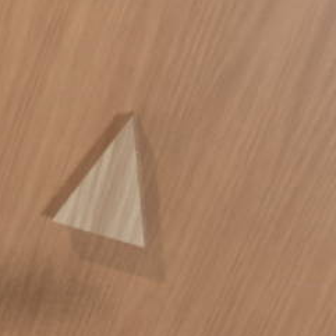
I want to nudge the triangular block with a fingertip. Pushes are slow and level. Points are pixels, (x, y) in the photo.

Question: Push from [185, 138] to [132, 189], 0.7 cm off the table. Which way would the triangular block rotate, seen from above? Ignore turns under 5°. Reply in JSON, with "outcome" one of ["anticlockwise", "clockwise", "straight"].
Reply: {"outcome": "straight"}
